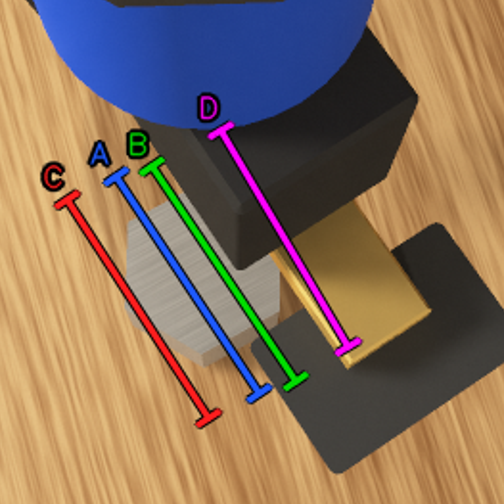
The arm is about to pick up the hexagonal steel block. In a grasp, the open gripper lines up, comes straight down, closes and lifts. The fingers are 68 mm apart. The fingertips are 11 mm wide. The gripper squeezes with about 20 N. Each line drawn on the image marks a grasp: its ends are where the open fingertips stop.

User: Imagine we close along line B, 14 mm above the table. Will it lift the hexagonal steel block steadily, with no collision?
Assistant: Yes
